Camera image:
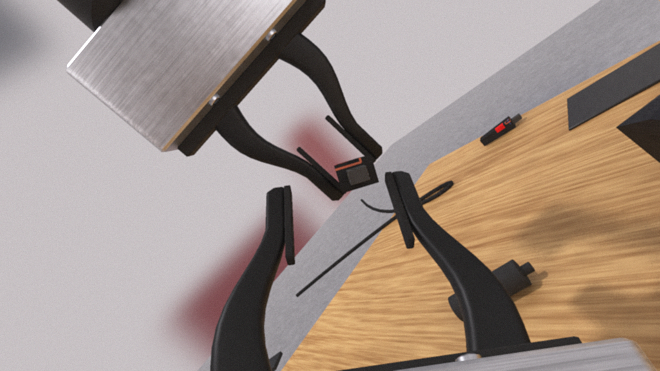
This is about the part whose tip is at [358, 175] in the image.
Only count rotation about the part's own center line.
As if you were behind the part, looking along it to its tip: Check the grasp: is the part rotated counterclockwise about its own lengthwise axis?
yes

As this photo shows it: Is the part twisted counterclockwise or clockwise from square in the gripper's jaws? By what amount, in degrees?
clockwise, 30°

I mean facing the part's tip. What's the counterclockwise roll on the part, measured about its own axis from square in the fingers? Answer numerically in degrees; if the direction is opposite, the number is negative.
-30
